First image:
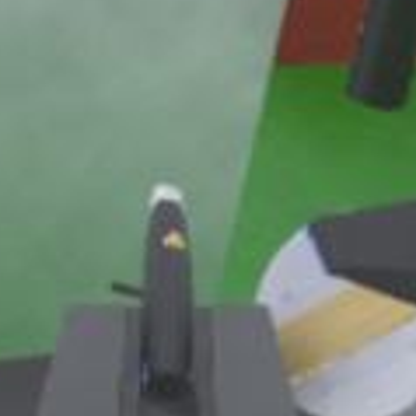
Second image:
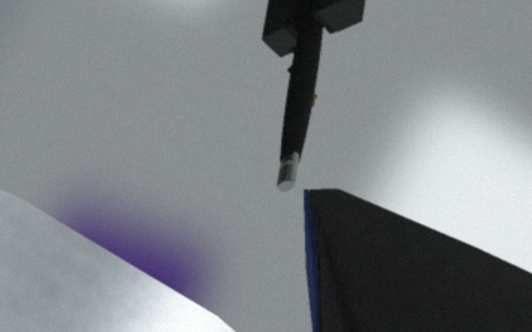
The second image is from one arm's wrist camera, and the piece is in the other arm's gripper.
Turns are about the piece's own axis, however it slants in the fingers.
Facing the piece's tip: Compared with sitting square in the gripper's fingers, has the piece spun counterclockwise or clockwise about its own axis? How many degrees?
18.4 degrees counterclockwise
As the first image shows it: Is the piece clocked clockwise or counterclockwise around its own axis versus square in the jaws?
clockwise
